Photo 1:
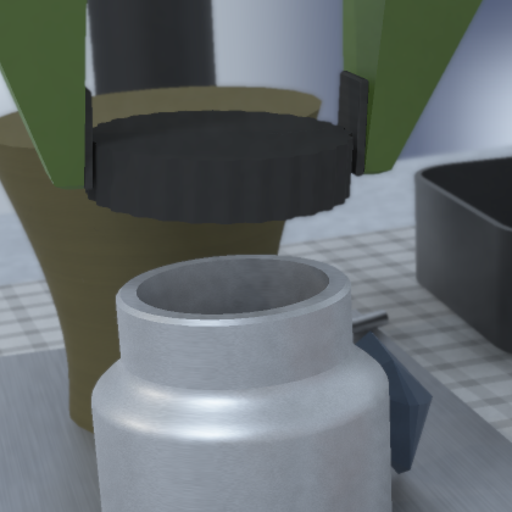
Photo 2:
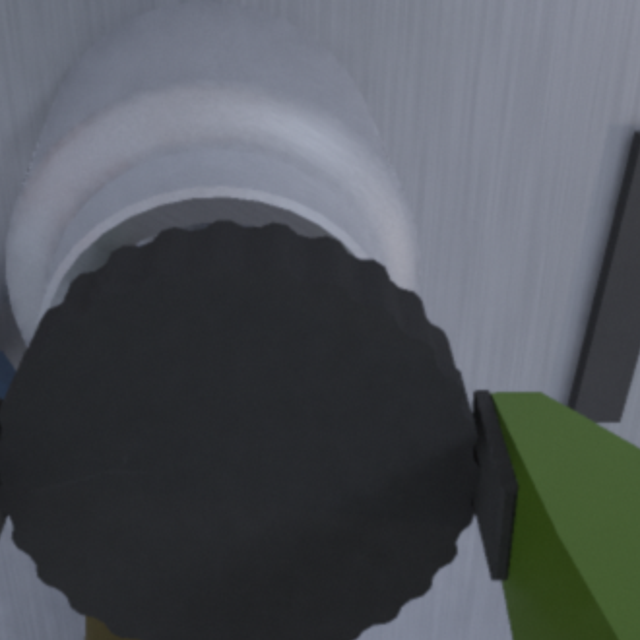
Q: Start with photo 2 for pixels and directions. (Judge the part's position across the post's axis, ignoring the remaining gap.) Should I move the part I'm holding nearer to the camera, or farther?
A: I should move it farther.
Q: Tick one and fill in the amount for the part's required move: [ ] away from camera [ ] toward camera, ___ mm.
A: Away from camera, 3 mm
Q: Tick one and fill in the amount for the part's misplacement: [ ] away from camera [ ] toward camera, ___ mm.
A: Toward camera, 3 mm
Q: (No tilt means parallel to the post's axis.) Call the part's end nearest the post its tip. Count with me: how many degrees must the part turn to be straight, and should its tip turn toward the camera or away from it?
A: 1.7 degrees, toward the camera.
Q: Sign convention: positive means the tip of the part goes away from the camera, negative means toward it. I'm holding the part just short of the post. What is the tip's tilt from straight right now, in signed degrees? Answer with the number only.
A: 1.7
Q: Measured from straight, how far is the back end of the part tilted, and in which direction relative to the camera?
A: 1.7°, toward the camera
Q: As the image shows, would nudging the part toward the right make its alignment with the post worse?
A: Yes
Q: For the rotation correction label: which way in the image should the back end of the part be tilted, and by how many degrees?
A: Right, 4.3°
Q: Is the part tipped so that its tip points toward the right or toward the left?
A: Its tip points toward the right.
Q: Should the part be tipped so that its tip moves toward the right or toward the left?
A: Its tip should move toward the left.
